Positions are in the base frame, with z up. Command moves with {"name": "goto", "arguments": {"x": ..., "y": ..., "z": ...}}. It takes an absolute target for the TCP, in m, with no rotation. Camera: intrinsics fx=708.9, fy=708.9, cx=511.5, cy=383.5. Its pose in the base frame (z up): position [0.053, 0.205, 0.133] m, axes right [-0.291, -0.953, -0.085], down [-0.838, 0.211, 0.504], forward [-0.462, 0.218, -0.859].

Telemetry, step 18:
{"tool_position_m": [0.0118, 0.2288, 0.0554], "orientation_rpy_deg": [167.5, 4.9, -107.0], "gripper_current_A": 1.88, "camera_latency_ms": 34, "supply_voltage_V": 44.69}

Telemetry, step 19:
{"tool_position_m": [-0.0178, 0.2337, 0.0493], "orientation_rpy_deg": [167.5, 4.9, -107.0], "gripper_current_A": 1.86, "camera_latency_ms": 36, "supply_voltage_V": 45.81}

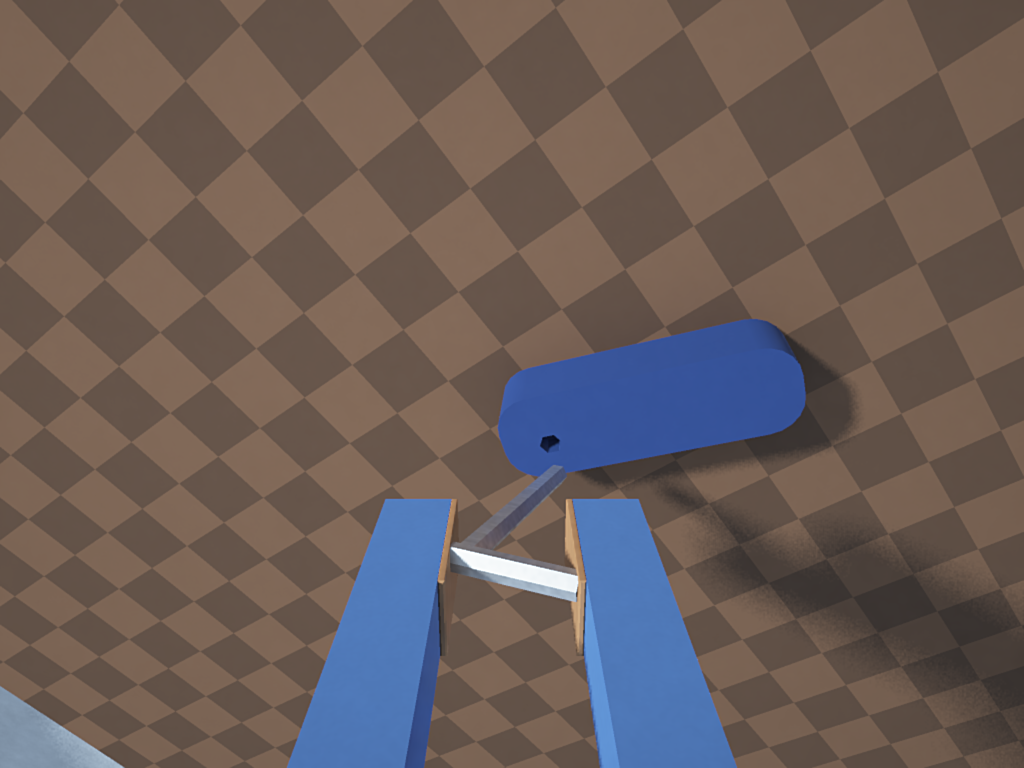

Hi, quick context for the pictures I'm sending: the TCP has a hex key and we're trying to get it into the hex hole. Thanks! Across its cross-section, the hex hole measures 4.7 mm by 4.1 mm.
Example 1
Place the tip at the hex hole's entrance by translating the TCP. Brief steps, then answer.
Now at [-0.0178, 0.2337, 0.0493]
Move by [0.0019, 0.0012, -0.0079]
x: -0.0178 + 0.0019 = -0.0159
y: 0.2337 + 0.0012 = 0.2349
z: 0.0493 - 0.0079 = 0.0414
=> {"name": "goto", "arguments": {"x": -0.0159, "y": 0.2349, "z": 0.0414}}
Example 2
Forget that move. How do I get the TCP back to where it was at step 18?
{"name": "goto", "arguments": {"x": 0.0118, "y": 0.2288, "z": 0.0554}}
